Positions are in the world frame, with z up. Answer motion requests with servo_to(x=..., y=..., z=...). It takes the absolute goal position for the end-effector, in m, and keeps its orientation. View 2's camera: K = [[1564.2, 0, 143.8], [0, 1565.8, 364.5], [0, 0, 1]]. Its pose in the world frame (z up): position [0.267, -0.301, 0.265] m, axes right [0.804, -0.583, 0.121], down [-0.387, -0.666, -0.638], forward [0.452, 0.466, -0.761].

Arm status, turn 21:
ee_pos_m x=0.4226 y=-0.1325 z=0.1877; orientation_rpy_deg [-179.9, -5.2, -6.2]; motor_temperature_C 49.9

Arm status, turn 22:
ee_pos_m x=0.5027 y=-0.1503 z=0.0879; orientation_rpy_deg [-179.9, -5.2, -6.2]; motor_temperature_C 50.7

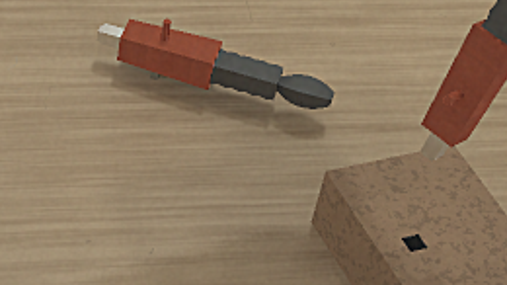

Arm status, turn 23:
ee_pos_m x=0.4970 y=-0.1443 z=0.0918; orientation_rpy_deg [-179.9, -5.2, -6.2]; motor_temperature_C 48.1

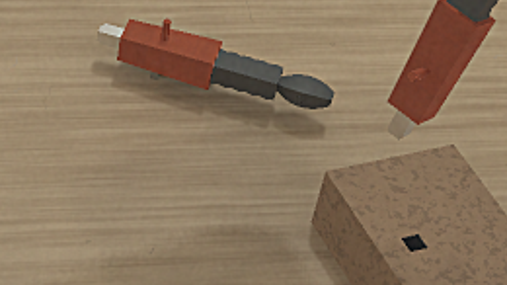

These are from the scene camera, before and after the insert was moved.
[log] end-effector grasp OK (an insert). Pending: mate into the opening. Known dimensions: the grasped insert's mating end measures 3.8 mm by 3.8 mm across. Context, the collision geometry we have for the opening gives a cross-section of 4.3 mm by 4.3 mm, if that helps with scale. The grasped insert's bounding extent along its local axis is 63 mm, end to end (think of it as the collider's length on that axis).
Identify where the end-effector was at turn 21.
x=0.4226 y=-0.1325 z=0.1877
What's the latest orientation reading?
[-179.9, -5.2, -6.2]
